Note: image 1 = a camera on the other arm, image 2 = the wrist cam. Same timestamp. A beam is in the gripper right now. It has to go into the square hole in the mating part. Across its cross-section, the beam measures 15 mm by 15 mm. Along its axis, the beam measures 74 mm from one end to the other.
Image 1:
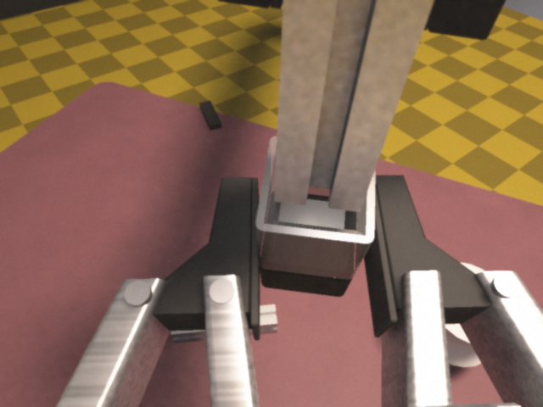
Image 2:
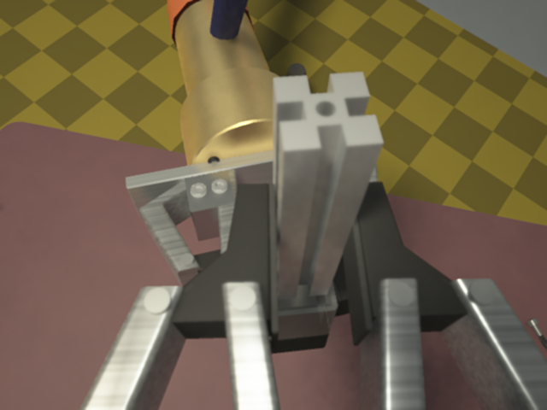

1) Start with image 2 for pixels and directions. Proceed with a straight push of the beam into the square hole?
No. Tilt the beam's back end 7° to the far side, pivoting on its tip. Then push it straight in.

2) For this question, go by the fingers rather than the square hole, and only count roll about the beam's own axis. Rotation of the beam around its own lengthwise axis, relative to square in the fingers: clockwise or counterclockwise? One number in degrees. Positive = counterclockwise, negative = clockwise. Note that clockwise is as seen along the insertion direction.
+5
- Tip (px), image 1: (319, 173)
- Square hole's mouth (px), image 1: (318, 185)
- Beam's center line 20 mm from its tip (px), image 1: (335, 86)
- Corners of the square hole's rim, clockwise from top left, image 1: (283, 148), (360, 157), (357, 227), (273, 216)
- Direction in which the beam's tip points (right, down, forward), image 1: [-0.04, 0.59, 0.81]
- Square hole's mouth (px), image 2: (298, 280)
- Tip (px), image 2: (299, 273)
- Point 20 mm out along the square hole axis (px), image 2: (301, 248)
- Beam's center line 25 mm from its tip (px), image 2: (304, 239)
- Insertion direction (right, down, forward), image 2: [-0.02, 0.61, 0.79]
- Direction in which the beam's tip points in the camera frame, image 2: [-0.02, 0.50, 0.86]
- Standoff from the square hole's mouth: 5 mm
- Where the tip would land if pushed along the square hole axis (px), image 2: (298, 280)
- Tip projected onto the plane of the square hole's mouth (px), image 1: (317, 186)
